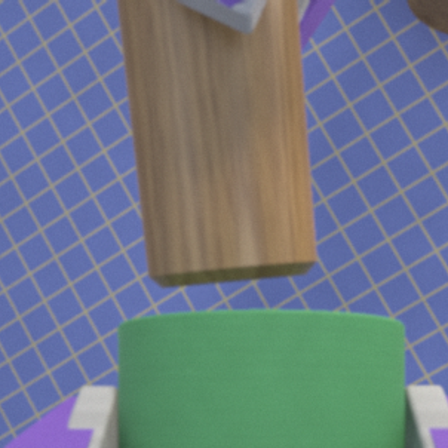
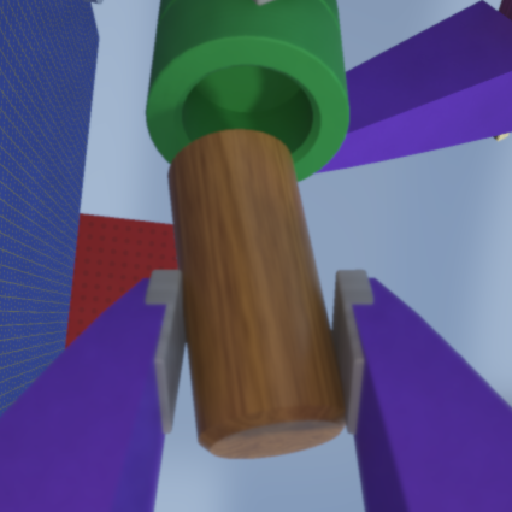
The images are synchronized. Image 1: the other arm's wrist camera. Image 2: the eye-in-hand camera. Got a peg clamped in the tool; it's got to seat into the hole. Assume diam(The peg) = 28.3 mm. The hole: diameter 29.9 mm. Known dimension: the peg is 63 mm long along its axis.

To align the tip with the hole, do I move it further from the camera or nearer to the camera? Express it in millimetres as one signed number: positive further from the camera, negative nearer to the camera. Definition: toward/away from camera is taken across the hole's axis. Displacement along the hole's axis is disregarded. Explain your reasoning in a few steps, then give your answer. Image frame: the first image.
The first image: tip at [234, 281], hole at [261, 326]
The second image: tip at [229, 166], hole at [247, 126]
Let g be the gap along the axis, d the offset away from the first image's camera, and s the offset to the right in the first image
s ≈ -4.4 mm
In the first image it looks 7.5 mm out along the axis: 0.99 g - 0.1 d = 7.5
In the second image it looks -3.9 mm across the axis (right is positive): -1.0 d - 0.04 s = -3.9
Solving: g = 8.0 mm, d = 4.1 mm
So: -4.1
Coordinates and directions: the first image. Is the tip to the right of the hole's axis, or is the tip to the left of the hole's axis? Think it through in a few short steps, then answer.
Tip at [234, 281], hole at [261, 326]
Gap along the axis ≈ 8.0 mm
Pushed straight in, it lands at [234, 329]
Its miss has a component of 26.9 px to the left
Scale that way ≈ 6.05 px/mm
Offset = 26.9 / 6.05 = 4.4 mm
So: Left
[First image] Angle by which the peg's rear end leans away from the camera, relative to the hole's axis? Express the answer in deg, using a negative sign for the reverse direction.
-9
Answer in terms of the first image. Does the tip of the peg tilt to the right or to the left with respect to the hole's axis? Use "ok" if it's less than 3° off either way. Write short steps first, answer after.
Tip at [234, 281]
30 mm back along its center line: [216, 92]
If it were straight, that would be at [233, 100]
The difference has a component of 16.7 px to the left
At about 6.11 px/mm, that's 16.7 / 6.11 = 2.7 mm
Its rear end leans asin(2.7 / 30) = 5° that way, so its tip points to the right
So: Right
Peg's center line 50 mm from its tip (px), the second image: [264, 373]
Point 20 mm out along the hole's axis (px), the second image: [246, 193]
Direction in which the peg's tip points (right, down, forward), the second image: [-0.15, -0.88, 0.44]
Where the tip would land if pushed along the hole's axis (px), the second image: [230, 140]
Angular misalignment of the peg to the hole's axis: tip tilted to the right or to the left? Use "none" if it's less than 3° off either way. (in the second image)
Left
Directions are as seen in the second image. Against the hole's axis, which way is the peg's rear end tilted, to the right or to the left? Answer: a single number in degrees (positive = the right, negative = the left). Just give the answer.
9
